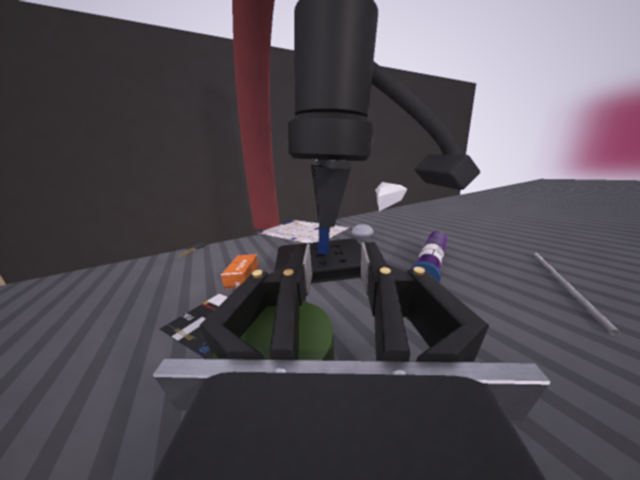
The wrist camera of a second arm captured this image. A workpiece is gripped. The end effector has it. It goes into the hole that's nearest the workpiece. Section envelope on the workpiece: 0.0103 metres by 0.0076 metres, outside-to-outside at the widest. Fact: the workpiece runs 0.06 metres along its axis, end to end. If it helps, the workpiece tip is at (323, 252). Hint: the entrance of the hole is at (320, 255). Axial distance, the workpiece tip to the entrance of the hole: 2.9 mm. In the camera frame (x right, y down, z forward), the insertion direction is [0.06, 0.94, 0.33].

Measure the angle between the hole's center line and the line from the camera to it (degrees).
67
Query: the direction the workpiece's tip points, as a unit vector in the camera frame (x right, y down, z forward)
[-0.03, 0.93, 0.36]
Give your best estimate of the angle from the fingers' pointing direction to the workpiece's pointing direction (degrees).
0
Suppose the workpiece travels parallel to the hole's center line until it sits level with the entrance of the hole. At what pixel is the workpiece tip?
(323, 255)
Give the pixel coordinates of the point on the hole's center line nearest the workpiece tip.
(320, 252)
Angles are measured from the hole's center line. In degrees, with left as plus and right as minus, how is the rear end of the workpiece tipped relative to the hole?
-6°
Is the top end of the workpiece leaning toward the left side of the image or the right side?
Right side
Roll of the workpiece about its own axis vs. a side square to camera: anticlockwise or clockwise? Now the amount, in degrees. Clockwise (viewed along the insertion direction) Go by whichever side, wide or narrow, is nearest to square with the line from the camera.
Unclear from this view: probably between 57° clockwise and 5° clockwise. I'd look again from closer, or from another side.
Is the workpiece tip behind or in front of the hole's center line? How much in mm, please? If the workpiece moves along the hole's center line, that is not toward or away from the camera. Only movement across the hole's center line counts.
Can't tell exactly from this view: somewhere between 9.0 mm in front and 4.0 mm behind. A closer look or another angle would help.
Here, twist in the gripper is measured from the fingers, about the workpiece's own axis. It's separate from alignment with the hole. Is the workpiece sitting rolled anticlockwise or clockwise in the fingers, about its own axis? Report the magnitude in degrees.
Hard to tell from this view: somewhere between 49° clockwise and 3° anticlockwise. A closer look or another angle would help.
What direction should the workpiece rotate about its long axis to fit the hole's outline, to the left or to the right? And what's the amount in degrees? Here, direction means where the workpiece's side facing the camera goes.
Unclear from this view: probably between 12° right and 64° right. I'd look again from closer, or from another side.
